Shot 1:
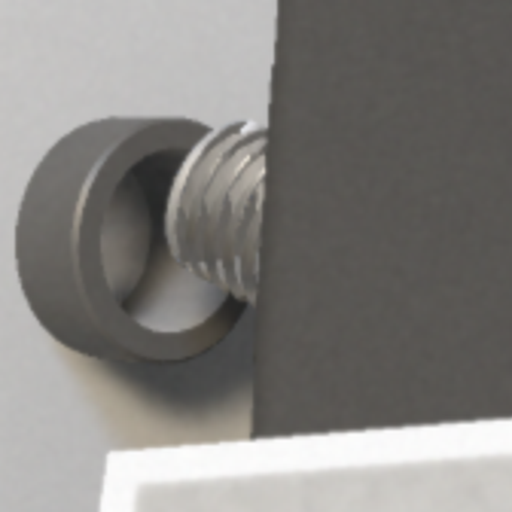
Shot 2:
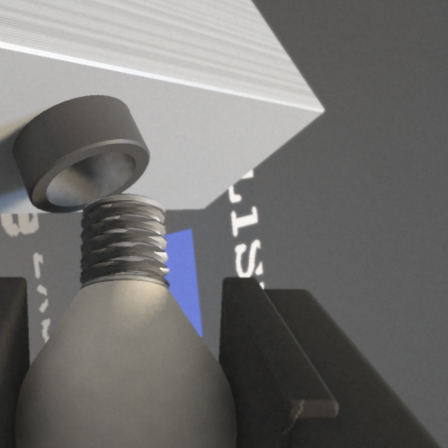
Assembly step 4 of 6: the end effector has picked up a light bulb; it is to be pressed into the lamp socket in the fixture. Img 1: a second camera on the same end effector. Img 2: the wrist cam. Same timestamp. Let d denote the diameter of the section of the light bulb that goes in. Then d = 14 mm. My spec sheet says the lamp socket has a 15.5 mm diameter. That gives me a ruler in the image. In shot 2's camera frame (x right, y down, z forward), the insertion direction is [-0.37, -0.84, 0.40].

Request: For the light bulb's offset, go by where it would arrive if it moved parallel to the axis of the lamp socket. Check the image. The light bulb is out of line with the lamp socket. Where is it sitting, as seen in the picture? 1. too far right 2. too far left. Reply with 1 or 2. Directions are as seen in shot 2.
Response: 1
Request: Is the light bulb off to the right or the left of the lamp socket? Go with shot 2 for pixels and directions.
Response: It's off to the right.
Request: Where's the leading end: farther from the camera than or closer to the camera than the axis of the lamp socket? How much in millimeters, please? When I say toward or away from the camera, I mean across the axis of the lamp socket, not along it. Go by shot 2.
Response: 2.6 mm farther
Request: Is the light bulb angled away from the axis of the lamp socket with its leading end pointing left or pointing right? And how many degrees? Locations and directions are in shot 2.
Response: 21 deg right
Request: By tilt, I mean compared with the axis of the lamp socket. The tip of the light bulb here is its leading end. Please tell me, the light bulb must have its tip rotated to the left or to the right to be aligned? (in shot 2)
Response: To the left.
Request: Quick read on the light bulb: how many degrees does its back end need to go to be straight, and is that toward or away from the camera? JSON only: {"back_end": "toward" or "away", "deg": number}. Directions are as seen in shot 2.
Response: {"back_end": "away", "deg": 5}
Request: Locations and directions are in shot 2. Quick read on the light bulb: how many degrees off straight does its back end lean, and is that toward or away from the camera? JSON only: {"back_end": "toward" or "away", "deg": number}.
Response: {"back_end": "toward", "deg": 5}
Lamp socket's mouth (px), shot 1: (174, 239)
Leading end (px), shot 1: (219, 194)
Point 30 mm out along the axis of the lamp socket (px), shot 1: (414, 250)
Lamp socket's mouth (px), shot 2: (91, 180)
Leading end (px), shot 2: (123, 211)
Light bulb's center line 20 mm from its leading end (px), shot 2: (124, 334)
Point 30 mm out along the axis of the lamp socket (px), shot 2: (166, 356)
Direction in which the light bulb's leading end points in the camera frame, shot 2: [0.00, -0.89, 0.45]
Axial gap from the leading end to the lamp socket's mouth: 6.1 mm
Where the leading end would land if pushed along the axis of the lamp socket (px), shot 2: (110, 180)
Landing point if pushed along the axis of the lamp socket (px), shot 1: (176, 194)
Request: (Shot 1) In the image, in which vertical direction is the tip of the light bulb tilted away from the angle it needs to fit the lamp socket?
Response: Up
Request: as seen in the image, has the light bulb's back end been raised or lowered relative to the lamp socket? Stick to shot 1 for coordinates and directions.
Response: it's been lowered.
